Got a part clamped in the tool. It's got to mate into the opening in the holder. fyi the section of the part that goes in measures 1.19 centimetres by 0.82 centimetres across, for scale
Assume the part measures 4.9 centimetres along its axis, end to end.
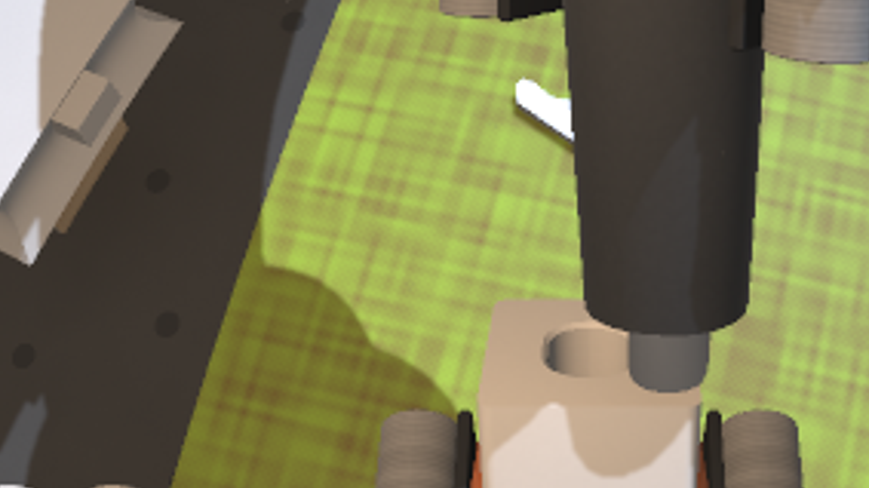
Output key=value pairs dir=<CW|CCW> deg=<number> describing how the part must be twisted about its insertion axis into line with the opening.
dir=CCW deg=9
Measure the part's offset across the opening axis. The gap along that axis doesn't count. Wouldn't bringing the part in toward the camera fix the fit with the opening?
No
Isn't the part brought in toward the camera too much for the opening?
Yes
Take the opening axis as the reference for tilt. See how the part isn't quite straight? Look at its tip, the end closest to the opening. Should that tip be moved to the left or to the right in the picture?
Left
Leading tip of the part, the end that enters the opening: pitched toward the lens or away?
Away
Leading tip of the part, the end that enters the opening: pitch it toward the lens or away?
Toward the lens
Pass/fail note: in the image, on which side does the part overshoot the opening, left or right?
Right
